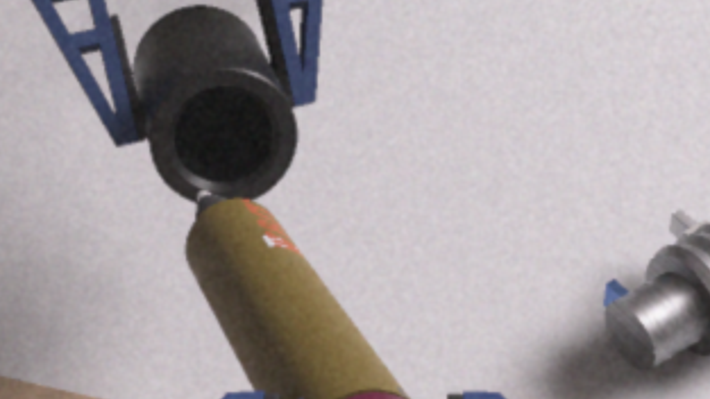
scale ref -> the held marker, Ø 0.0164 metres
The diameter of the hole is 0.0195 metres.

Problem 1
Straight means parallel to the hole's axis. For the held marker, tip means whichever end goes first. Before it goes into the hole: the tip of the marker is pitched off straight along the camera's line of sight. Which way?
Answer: Away from the lens
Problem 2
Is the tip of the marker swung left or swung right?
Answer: It's swung left.
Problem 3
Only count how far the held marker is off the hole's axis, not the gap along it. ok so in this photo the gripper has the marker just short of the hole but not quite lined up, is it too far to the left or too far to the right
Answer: too far to the left
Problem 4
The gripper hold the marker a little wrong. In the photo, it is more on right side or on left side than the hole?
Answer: Left side
